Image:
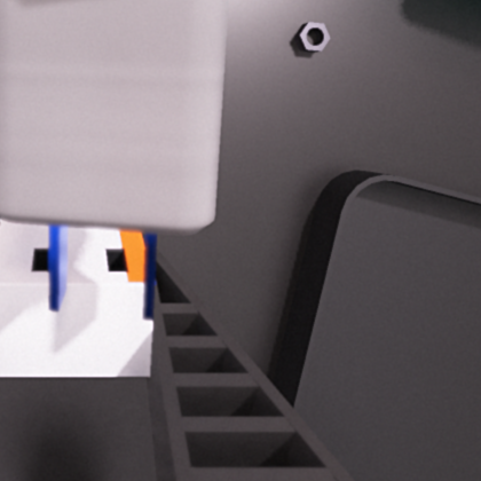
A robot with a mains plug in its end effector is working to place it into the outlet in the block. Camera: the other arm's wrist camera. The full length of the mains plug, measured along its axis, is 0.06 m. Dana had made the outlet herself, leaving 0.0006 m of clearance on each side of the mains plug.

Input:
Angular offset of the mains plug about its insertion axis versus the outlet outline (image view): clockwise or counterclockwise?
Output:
clockwise

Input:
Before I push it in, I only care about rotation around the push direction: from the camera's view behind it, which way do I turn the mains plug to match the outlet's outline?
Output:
Counterclockwise

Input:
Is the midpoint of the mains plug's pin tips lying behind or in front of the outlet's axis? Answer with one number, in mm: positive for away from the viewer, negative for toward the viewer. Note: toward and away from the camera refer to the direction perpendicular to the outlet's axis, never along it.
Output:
-18.8

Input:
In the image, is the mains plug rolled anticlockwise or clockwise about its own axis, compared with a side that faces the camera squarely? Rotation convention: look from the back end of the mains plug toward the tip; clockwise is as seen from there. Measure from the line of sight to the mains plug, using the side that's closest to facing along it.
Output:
Clockwise

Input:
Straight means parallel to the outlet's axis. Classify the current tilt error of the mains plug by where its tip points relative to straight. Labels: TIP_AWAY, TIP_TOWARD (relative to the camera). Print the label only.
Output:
TIP_TOWARD

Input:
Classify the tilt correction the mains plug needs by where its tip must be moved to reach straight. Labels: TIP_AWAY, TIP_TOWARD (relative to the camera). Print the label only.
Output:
TIP_AWAY

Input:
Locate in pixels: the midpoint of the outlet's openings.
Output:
[79, 259]

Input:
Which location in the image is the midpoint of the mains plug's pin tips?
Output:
[102, 306]

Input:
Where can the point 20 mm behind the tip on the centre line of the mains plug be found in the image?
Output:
[106, 168]

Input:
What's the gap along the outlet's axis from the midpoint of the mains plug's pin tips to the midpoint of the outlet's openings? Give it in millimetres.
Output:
3.4 mm

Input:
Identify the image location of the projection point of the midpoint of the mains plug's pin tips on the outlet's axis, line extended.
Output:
[79, 241]

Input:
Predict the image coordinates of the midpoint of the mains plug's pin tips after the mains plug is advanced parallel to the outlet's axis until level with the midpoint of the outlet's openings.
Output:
[102, 327]

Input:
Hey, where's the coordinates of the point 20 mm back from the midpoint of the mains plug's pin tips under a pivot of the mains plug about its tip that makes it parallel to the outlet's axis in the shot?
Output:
[105, 172]
